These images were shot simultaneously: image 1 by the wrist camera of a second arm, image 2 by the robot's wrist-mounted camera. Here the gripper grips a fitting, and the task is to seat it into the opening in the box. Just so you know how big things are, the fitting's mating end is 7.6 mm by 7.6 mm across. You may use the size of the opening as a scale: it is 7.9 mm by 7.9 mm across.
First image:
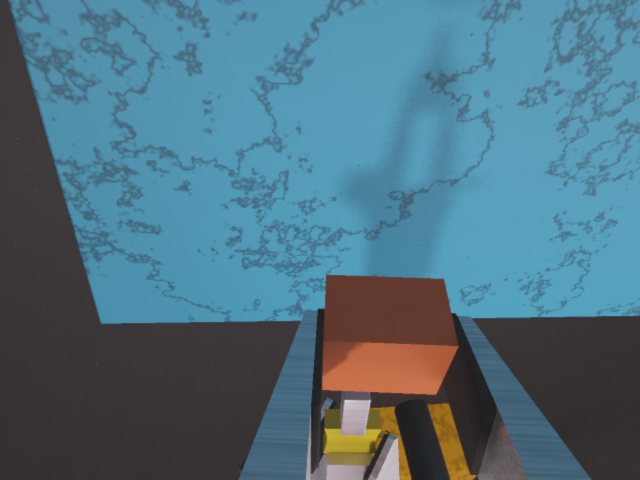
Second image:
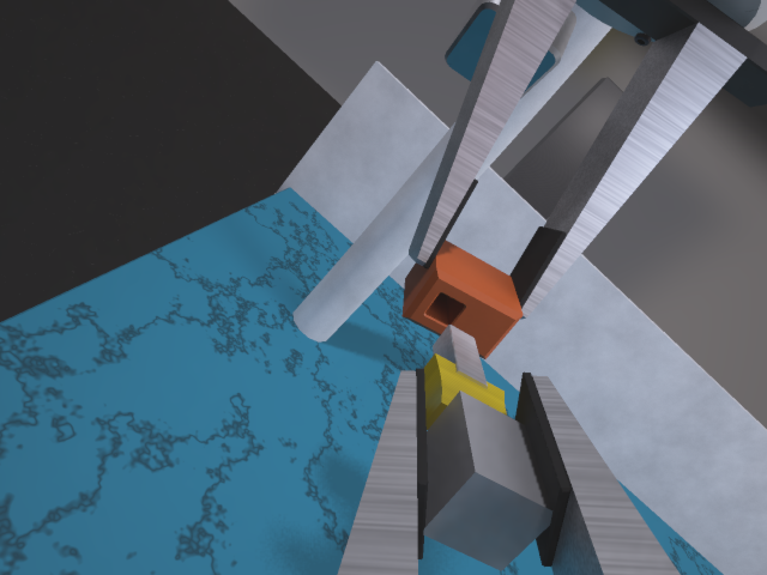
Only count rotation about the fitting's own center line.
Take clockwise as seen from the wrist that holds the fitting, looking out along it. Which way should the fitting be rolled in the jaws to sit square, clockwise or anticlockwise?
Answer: anticlockwise
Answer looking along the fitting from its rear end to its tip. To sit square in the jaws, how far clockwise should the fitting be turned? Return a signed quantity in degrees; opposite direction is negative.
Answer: -30.5
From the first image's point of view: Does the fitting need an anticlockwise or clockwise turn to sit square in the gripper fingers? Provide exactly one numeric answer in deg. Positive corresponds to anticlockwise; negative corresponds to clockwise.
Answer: -30.5
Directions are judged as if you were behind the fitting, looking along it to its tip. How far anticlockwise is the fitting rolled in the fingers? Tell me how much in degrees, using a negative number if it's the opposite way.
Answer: -30.5
